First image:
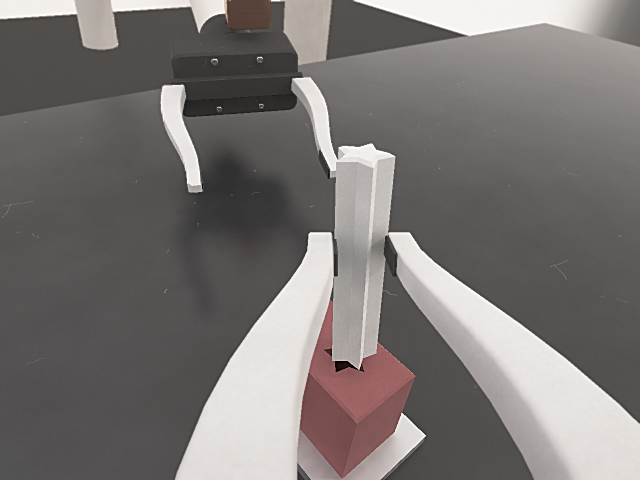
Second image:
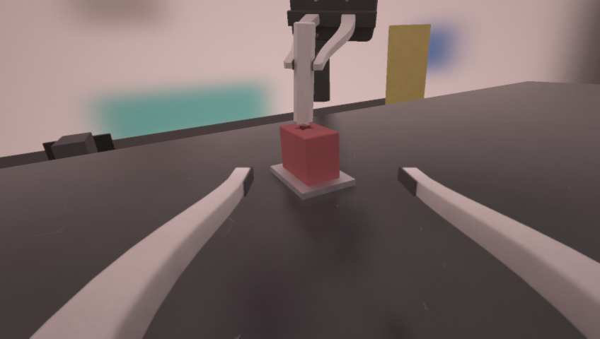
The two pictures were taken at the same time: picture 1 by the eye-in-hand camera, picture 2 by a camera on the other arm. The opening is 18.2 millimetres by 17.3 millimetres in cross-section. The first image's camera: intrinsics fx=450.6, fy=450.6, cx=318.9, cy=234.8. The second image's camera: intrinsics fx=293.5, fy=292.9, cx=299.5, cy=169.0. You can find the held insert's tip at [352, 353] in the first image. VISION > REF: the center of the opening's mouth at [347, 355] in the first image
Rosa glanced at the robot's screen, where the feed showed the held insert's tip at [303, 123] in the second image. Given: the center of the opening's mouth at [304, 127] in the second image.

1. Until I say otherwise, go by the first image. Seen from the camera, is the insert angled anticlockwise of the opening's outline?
No

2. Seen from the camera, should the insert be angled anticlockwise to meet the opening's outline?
Yes

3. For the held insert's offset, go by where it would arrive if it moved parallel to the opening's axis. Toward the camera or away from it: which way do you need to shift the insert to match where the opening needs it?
Away

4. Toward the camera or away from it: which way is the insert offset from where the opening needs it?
Toward

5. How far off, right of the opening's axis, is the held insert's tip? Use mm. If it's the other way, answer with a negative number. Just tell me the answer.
1.7

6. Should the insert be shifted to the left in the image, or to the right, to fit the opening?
It should be shifted to the left.

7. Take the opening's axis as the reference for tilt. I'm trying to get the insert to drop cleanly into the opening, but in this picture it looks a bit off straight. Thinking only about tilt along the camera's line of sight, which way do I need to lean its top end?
Toward the camera

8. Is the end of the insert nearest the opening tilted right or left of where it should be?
right
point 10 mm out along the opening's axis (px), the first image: [350, 339]
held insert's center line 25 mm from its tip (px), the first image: [354, 304]
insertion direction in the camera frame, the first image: [-0.10, 0.79, 0.61]
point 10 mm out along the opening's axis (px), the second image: [303, 116]
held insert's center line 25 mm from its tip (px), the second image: [303, 95]
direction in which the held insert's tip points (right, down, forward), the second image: [-0.01, 0.88, 0.47]
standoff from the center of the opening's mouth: 3.8 mm
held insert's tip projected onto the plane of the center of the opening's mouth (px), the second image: [303, 127]
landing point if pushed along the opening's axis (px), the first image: [350, 359]

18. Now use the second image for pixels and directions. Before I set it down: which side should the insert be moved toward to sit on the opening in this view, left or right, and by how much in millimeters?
Right, 0.8 millimeters
